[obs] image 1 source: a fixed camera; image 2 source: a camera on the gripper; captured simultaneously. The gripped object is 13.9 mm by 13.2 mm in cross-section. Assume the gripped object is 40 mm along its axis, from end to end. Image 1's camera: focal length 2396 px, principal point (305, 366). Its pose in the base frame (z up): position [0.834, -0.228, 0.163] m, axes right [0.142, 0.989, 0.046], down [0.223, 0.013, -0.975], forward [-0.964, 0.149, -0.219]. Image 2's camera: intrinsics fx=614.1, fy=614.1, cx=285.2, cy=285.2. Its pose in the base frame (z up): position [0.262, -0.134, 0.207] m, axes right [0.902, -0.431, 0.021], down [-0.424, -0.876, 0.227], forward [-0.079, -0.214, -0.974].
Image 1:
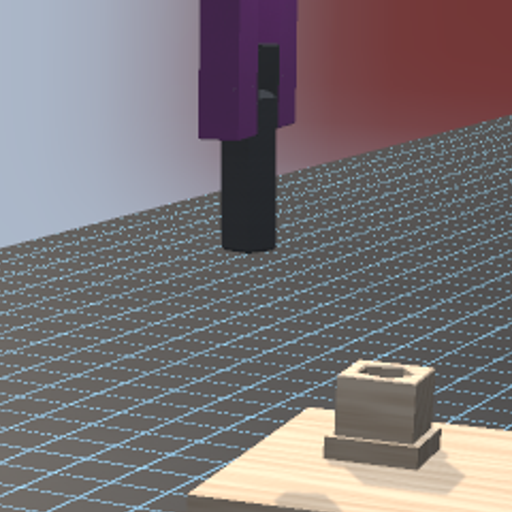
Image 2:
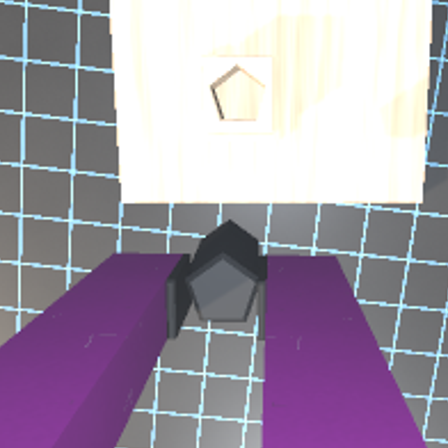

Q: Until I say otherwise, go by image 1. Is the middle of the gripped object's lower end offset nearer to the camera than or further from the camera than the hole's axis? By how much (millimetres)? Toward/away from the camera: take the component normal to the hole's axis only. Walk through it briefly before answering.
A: Lower end at (249, 249), hole at (386, 371)
Gap along the axis ≈ 27.2 mm
Pushed straight in, it lands at (244, 354)
Its miss has a component of 10.1 px further from the camera
Scale that way ≈ 0.86 px/mm
Offset = 10.1 / 0.86 = 11.7 mm
Answer: Further, 11.7 mm
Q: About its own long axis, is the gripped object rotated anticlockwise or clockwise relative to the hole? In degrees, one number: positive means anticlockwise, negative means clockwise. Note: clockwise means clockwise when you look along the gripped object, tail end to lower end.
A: -1
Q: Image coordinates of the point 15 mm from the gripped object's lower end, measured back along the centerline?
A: (249, 190)
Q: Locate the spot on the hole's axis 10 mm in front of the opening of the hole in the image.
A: (389, 332)
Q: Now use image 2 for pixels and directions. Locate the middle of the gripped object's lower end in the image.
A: (230, 248)
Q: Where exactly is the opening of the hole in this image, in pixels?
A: (237, 94)
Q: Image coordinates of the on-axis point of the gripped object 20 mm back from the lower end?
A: (226, 267)
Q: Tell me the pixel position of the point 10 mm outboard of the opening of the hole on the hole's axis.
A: (235, 91)
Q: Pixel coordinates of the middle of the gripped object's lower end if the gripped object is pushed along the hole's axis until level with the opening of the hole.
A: (236, 232)
